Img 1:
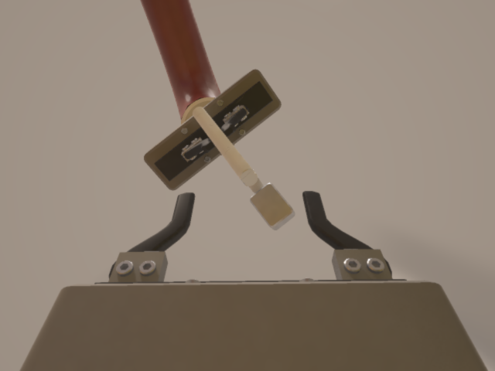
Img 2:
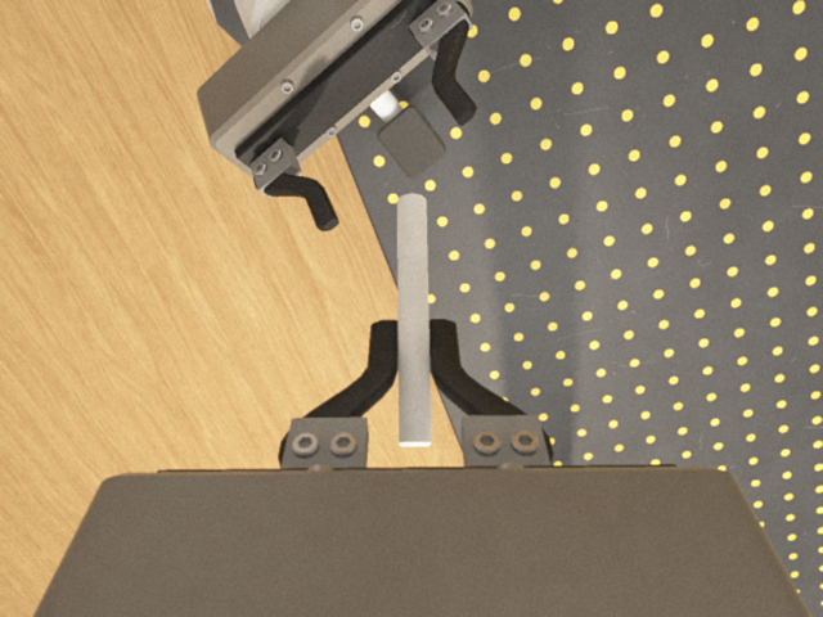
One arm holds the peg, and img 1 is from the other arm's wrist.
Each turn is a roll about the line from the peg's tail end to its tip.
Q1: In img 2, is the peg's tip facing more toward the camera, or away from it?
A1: away
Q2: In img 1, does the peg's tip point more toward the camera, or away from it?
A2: toward
